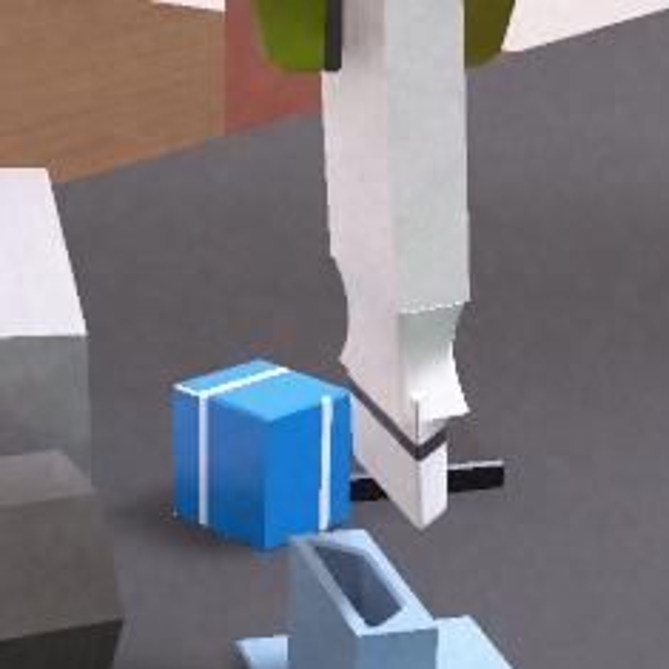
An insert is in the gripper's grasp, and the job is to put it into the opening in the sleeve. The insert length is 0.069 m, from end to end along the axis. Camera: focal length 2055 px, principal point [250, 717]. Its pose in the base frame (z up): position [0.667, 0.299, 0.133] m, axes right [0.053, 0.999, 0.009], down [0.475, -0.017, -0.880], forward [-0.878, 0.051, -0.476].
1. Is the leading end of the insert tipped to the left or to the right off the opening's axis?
right

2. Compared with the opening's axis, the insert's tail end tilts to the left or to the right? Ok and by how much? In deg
left, 4.6 degrees

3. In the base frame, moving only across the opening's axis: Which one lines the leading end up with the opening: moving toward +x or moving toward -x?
+x

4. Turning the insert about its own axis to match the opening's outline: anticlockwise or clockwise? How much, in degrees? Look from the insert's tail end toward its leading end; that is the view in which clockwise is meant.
clockwise, 1.2 degrees

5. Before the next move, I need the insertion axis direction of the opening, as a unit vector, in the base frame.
[0.00, 0.00, -1.00]

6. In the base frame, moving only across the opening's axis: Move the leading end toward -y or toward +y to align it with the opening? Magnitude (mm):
-y, 5.9 mm

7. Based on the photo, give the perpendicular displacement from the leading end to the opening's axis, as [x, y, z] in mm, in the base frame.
[4.5, -5.9, 0.0]

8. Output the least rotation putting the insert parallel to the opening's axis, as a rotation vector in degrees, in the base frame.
[-5, -1, 0]

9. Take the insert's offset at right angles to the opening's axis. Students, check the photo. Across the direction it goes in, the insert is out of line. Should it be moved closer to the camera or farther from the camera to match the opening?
Closer

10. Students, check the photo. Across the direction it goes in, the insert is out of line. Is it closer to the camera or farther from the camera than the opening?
Farther
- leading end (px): [405, 488]
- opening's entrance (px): [360, 579]
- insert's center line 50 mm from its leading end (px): [390, 96]
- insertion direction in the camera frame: [-0.01, 0.88, 0.48]
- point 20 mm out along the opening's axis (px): [366, 433]
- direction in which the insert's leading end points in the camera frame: [0.07, 0.87, 0.49]
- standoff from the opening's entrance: 10.8 mm
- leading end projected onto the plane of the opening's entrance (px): [401, 564]
